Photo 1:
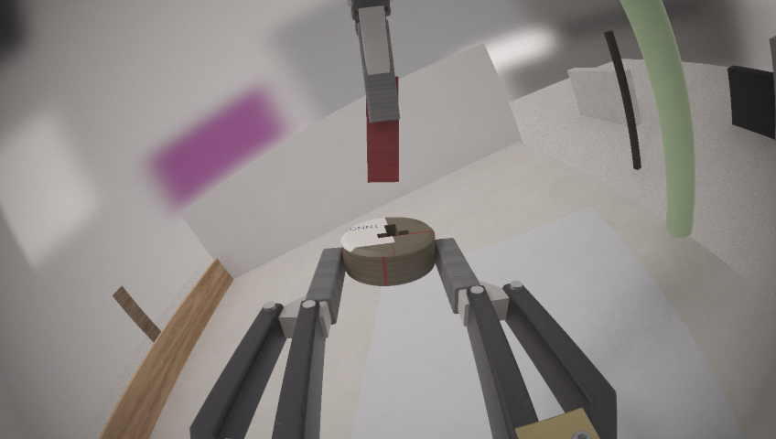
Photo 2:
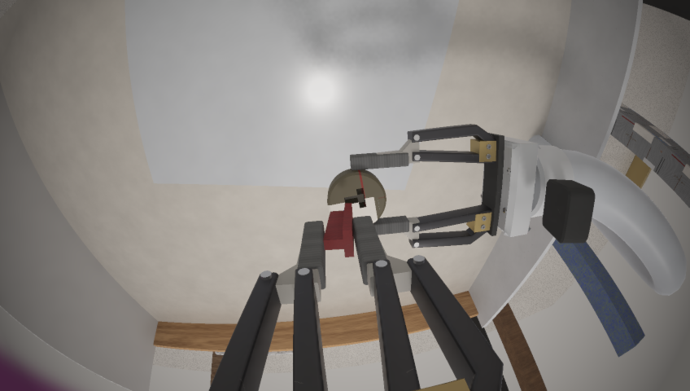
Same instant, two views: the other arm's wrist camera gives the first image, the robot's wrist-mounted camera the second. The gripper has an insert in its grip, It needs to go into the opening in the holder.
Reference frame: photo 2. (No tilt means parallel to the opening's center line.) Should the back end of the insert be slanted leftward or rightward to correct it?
It should be slanted rightward.
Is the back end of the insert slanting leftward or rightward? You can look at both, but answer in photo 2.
It slants leftward.
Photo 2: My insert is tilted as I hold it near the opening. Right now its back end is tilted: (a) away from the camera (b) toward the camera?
b
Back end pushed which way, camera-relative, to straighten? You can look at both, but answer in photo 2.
Away from the camera.
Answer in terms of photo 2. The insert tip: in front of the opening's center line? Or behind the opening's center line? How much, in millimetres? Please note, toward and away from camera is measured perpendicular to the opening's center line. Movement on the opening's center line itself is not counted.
1.6 mm behind
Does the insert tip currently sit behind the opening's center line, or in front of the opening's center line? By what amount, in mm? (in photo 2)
1.6 mm behind
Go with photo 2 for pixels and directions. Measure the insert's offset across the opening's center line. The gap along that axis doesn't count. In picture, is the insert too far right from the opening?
No
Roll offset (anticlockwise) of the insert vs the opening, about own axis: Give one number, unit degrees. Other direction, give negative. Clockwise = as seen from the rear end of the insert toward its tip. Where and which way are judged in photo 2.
-6
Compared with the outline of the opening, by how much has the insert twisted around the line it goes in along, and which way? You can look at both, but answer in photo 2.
Clockwise, 6°.
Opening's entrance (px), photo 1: x=391, y=230
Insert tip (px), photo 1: x=383, y=179
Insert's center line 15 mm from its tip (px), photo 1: x=382, y=149
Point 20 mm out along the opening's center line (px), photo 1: x=388, y=189
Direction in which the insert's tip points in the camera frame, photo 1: [0.01, 0.96, 0.29]
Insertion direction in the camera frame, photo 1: [0.08, 0.94, 0.34]
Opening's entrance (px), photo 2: x=354, y=199
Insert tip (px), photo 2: x=341, y=214
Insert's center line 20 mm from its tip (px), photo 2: x=340, y=224
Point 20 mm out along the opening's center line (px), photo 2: x=356, y=208
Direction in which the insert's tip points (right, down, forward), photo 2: [0.02, -0.23, 0.97]
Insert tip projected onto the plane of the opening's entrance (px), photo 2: x=340, y=203
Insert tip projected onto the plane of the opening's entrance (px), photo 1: x=386, y=222
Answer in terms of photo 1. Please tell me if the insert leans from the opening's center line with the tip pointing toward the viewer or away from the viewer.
Toward
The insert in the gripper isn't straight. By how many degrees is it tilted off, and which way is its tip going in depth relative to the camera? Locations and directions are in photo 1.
3°, tip toward the camera
